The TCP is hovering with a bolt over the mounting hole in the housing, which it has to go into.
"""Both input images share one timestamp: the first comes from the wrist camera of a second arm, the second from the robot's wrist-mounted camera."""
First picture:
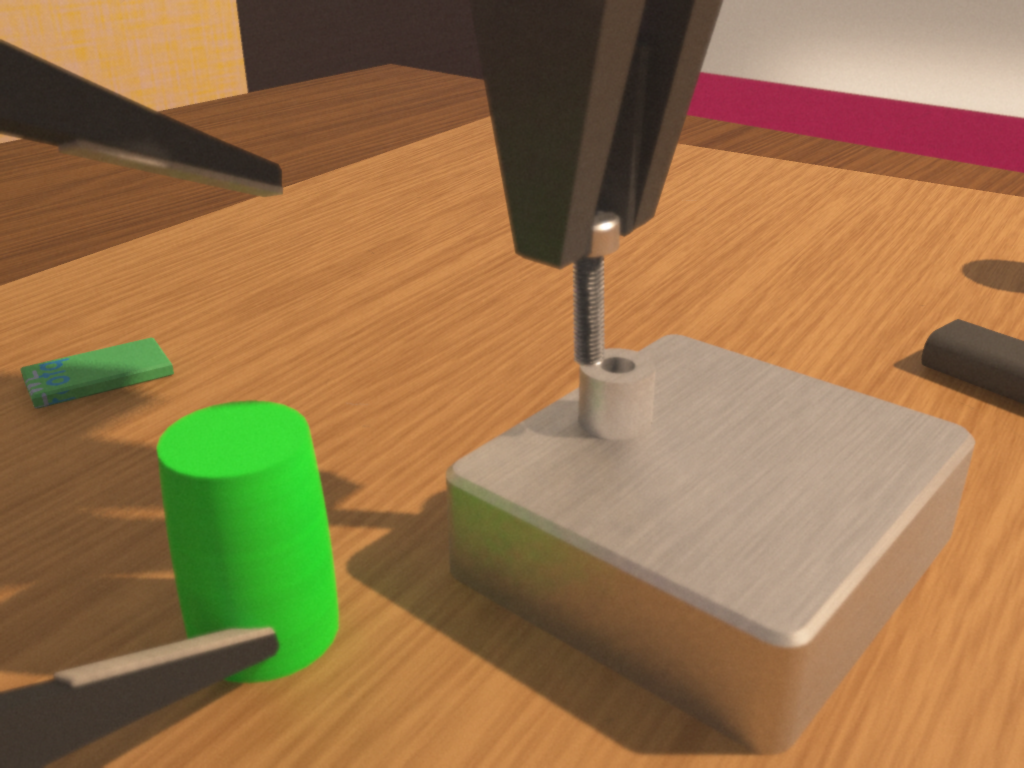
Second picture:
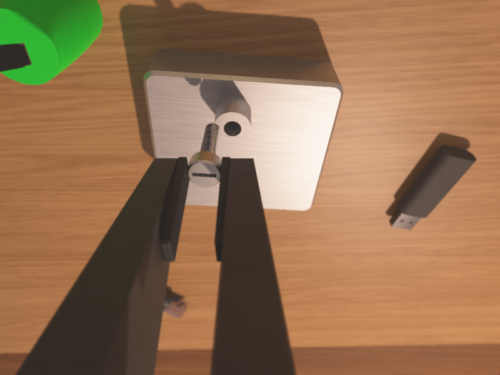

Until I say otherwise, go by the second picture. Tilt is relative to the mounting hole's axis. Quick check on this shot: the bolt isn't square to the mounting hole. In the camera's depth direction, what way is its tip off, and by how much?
Away from the camera, 2.0°

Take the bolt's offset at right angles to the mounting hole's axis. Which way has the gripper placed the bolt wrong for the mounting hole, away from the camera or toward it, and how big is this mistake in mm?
Toward the camera, 1 mm.

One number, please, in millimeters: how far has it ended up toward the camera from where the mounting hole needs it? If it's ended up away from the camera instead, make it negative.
+1 mm

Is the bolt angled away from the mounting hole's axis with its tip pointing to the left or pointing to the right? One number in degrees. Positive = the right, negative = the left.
1.1
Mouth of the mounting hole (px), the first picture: (617, 365)
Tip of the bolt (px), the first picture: (589, 360)
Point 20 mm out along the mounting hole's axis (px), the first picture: (623, 252)
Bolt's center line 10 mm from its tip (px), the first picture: (588, 303)
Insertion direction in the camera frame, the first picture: [0.01, 0.88, 0.48]
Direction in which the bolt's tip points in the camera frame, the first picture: [0.04, 0.88, 0.47]
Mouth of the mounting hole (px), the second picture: (232, 128)
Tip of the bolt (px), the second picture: (212, 129)
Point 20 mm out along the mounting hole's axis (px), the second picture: (229, 166)
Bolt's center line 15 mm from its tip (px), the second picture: (207, 155)
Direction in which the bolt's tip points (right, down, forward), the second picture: [0.01, -0.65, 0.76]
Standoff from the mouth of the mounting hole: 3 mm
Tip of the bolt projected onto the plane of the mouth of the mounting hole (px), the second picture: (213, 124)
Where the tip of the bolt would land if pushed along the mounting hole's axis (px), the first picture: (588, 376)

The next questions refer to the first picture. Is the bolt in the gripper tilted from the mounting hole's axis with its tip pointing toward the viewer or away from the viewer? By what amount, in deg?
0.3 degrees toward
